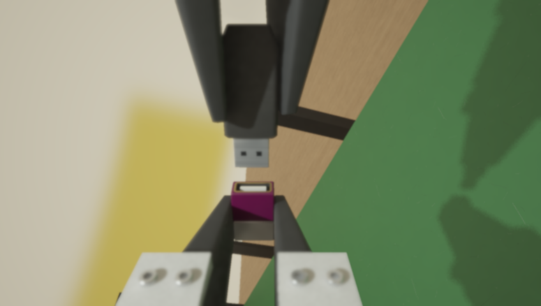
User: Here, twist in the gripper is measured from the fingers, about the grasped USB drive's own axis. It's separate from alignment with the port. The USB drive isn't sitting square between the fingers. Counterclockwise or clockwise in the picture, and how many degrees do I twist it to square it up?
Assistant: Counterclockwise, 17.0°
